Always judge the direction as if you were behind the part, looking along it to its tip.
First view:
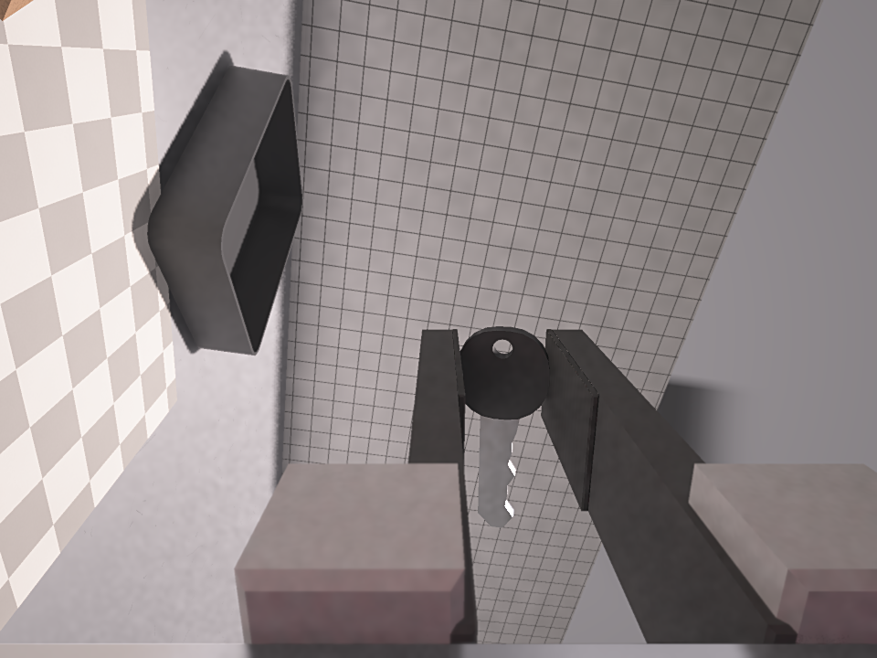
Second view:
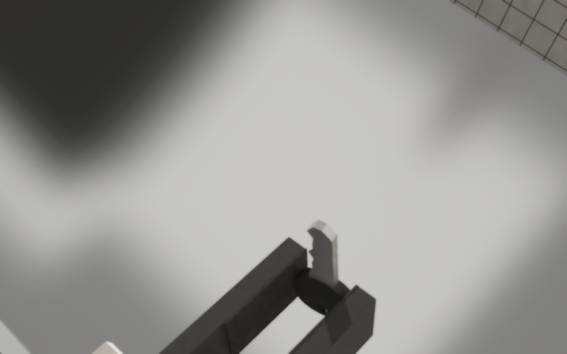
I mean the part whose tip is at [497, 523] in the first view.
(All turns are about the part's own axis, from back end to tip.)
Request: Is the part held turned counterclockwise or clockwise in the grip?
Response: Clockwise
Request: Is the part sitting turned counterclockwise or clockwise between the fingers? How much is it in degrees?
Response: Clockwise, 12 degrees
